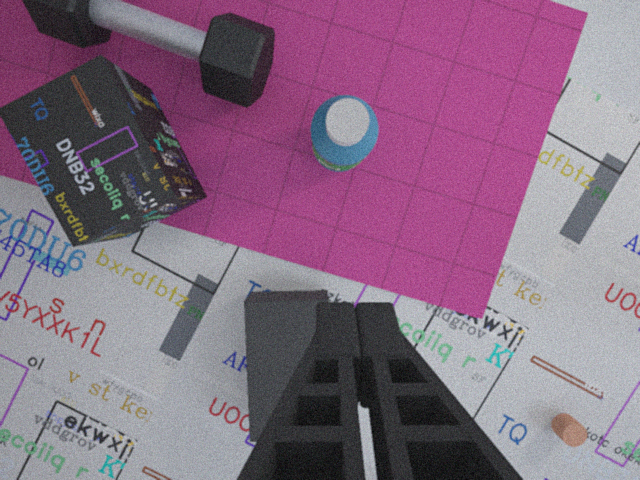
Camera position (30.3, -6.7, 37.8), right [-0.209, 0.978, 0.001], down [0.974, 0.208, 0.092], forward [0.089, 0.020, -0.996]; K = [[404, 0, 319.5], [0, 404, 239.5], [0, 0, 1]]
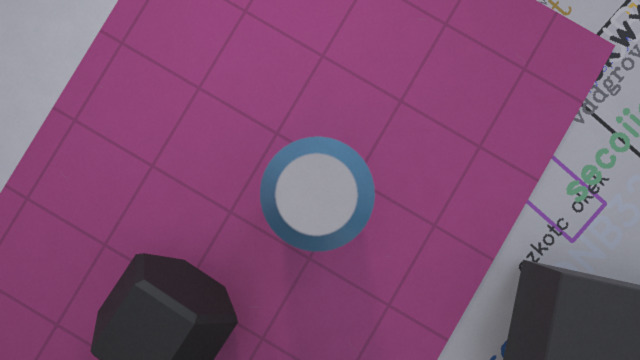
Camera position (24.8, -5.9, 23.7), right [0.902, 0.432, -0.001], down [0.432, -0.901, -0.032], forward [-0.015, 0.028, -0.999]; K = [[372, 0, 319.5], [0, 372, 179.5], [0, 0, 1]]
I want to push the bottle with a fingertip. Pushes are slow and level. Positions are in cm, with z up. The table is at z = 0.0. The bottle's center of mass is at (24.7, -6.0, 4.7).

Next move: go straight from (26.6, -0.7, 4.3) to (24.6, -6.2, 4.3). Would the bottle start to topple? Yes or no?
No
